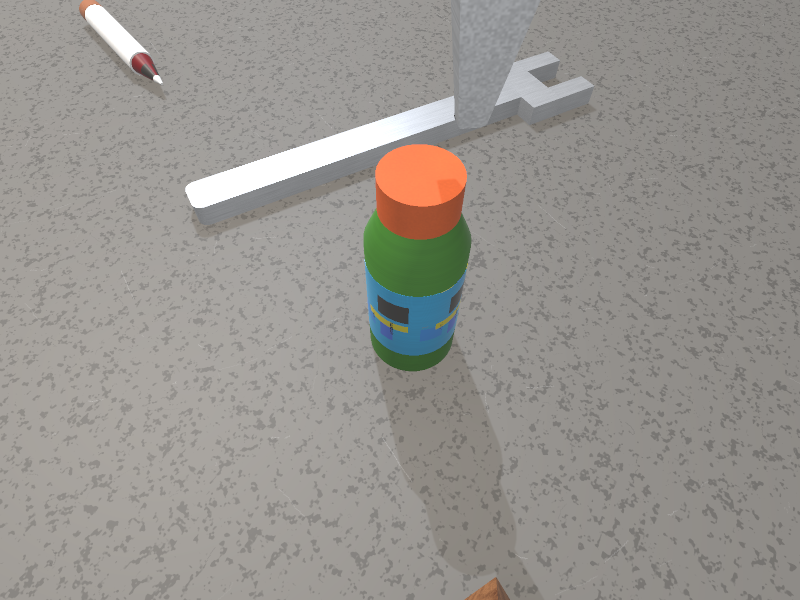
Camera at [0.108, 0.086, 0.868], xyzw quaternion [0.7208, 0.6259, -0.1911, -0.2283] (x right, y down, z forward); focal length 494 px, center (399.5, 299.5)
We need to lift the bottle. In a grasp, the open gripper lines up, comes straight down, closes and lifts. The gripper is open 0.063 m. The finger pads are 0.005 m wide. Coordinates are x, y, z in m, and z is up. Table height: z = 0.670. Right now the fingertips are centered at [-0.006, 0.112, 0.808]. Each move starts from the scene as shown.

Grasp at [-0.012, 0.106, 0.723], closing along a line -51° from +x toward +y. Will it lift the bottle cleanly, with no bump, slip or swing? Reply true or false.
true

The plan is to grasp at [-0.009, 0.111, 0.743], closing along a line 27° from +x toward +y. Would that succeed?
Yes

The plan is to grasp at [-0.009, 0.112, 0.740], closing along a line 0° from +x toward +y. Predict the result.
It's held firmly, and lifts cleanly.
